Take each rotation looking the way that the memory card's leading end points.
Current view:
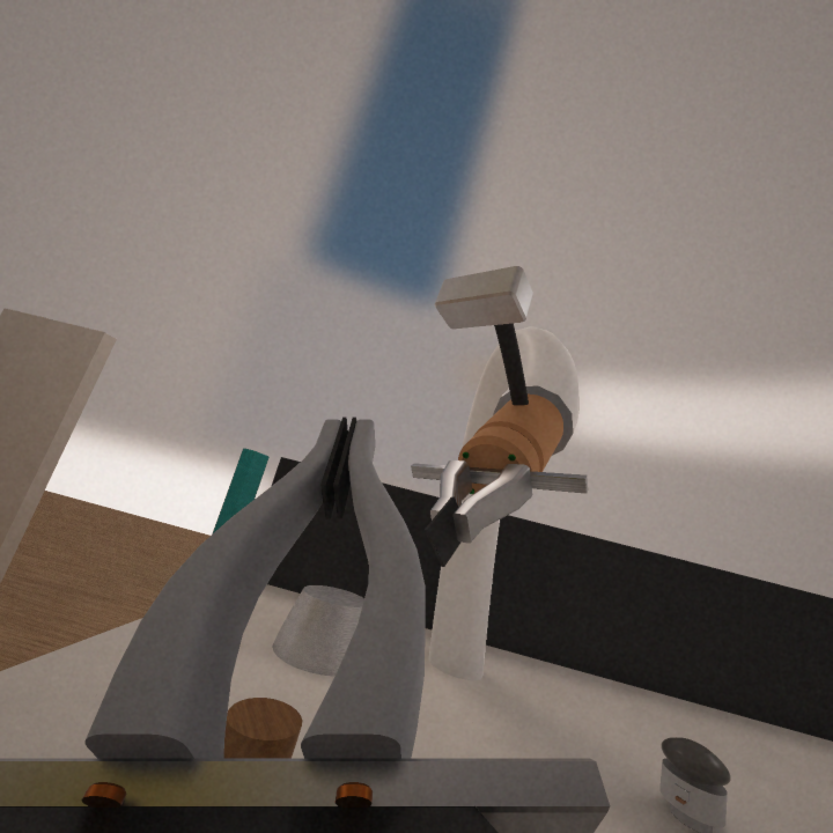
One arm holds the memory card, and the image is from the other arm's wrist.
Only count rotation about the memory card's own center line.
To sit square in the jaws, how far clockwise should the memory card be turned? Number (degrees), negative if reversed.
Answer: -13
